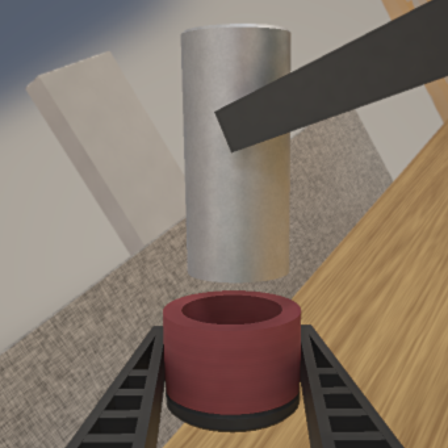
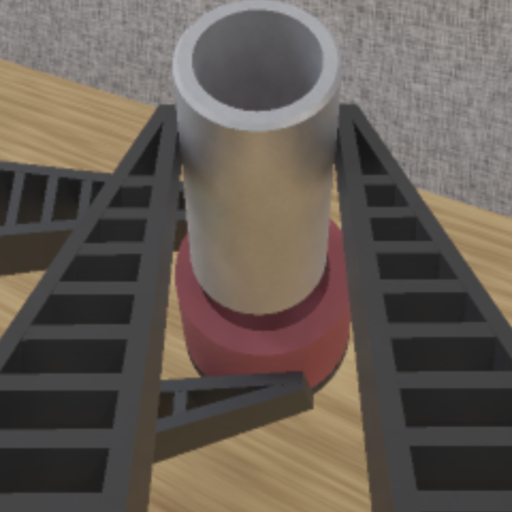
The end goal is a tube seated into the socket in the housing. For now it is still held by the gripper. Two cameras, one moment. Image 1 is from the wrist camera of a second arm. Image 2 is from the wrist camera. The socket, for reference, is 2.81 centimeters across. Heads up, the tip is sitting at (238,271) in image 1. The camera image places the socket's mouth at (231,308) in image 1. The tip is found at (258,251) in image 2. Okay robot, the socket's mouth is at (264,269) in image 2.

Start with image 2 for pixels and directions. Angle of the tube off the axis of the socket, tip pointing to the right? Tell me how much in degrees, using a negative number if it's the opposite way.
-1
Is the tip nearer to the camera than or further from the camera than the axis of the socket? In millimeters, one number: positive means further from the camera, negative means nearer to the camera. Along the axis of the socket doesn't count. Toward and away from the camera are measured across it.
-1.9
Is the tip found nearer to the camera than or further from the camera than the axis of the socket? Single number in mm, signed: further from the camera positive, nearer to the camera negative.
-1.9
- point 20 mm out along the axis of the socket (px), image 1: (231,238)
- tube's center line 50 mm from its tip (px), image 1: (236,80)
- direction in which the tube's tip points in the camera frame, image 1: [0.02, 0.98, 0.22]
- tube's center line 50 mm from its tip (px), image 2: (257,103)
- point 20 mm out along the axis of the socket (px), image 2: (262,220)
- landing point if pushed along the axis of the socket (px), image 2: (259,277)
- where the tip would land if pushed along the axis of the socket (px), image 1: (238,309)
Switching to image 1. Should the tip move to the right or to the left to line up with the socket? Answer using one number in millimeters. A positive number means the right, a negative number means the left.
-1.9
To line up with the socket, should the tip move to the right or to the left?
left
